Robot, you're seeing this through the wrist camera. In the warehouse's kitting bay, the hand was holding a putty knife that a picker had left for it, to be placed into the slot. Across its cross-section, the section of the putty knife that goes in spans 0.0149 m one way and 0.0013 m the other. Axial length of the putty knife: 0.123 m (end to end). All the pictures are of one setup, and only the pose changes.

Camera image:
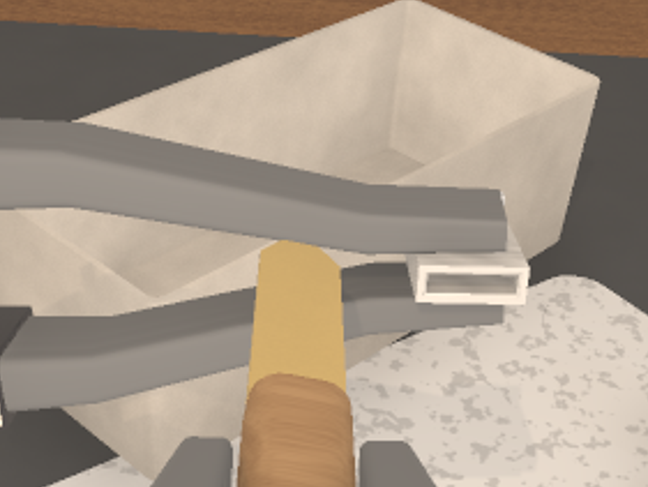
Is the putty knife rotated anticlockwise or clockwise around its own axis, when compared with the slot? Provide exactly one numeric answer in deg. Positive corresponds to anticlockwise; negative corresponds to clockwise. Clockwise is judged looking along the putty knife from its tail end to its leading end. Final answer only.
-11
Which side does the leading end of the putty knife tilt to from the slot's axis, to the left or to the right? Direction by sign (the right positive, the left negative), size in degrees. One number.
1
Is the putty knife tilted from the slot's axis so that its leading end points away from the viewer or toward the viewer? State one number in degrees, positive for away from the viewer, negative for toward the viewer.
-3
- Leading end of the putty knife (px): x=300, y=244

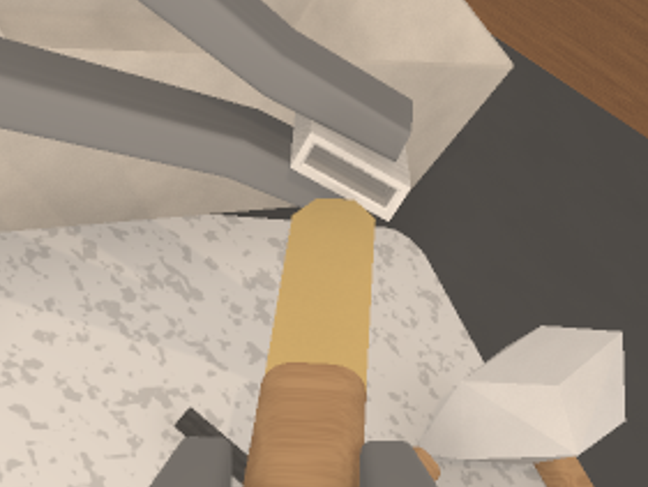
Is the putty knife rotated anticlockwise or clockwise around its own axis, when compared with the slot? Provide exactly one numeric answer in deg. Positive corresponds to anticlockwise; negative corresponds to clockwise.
29
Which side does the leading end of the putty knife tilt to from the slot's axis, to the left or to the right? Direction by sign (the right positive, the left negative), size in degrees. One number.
3
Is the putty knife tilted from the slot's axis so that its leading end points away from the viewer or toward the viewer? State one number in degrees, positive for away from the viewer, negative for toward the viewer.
-4
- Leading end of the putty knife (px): x=335, y=200

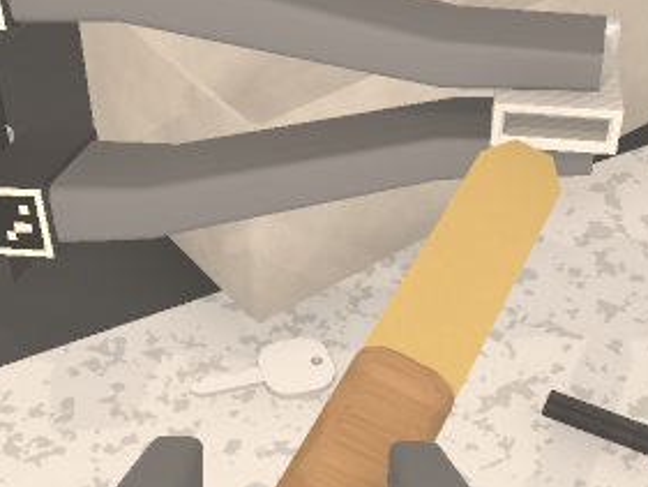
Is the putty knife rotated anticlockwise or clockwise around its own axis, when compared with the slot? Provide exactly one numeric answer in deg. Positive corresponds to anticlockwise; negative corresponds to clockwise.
-17
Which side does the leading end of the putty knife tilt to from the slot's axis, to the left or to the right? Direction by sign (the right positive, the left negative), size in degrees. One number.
17
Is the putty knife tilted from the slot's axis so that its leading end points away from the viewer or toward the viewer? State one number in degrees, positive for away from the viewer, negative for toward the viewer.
-7
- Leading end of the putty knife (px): x=533, y=149

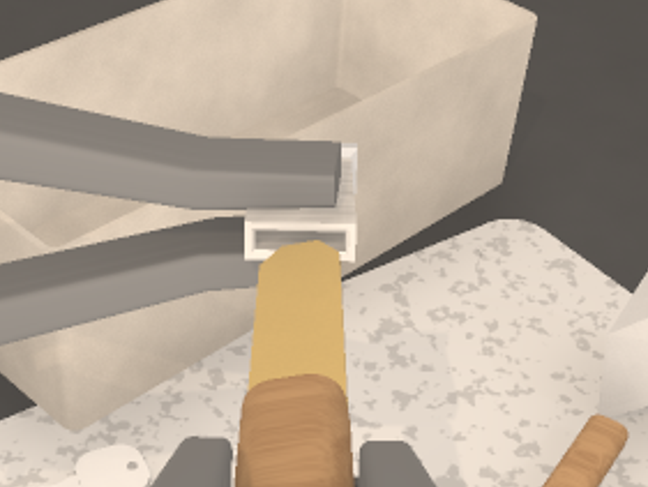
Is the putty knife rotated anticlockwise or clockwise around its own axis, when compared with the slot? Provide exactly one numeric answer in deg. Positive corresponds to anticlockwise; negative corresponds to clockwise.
12
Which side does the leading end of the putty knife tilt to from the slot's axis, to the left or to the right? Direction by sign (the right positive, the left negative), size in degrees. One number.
0
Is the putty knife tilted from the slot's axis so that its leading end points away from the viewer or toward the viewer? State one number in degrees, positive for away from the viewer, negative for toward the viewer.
0
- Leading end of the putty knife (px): x=300, y=244

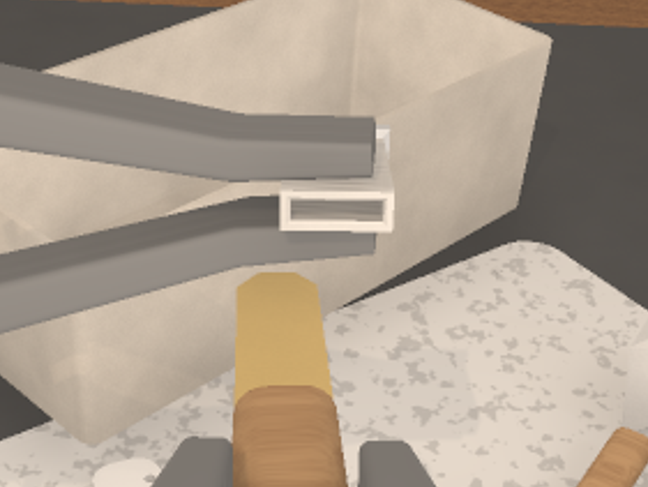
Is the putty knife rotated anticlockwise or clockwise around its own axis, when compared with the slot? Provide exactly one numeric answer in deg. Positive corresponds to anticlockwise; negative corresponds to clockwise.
2
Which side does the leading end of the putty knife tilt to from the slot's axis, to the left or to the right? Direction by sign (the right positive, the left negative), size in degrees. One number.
-3
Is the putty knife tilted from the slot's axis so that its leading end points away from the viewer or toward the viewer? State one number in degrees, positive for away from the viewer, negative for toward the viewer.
1
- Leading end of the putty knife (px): x=276, y=274
